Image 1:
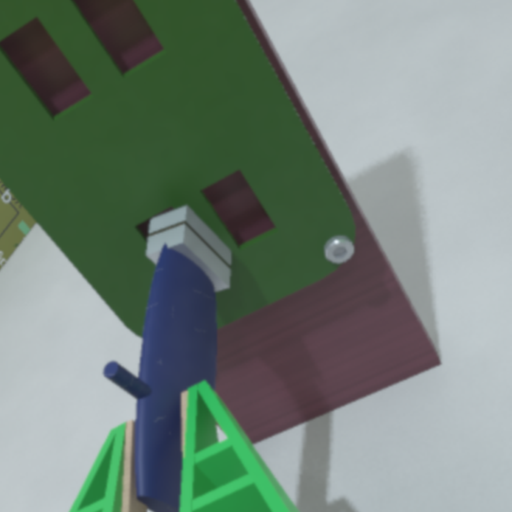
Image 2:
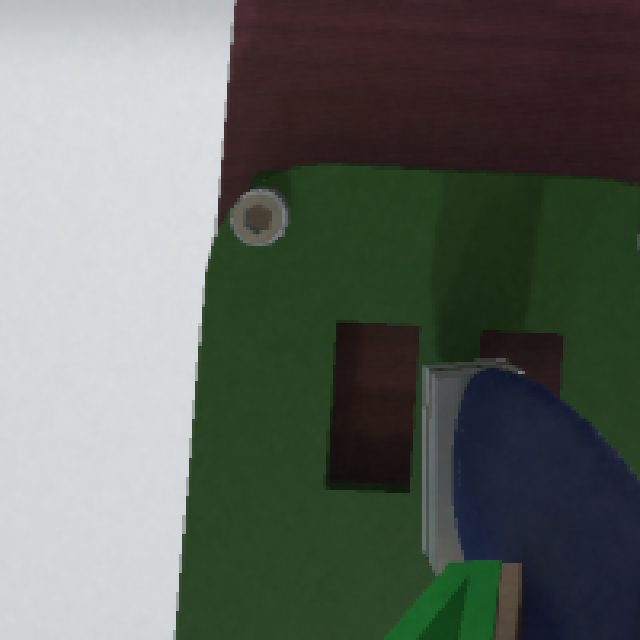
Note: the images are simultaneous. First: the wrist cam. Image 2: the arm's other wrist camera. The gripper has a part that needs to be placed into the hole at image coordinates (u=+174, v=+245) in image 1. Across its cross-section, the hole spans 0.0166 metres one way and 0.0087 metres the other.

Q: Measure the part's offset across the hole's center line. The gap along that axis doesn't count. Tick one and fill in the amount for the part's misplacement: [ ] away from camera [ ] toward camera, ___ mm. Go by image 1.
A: Toward camera, 4.3 mm
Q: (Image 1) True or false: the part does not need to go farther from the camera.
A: False
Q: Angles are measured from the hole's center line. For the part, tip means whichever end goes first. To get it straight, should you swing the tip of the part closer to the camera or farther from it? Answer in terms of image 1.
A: farther
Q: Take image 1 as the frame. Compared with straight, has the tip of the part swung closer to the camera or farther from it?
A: closer
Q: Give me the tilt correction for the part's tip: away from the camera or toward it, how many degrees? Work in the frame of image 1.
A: Away from the camera, 17°
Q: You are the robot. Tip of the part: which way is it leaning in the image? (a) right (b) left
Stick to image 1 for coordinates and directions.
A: a
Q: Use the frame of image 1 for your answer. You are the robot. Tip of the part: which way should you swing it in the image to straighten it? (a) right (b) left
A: b
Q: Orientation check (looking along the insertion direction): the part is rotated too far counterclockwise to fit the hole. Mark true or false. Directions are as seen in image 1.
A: True
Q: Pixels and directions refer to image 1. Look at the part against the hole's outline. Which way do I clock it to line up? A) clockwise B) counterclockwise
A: A
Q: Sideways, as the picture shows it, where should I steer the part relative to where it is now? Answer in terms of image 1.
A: Further left
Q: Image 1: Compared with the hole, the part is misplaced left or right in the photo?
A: Right
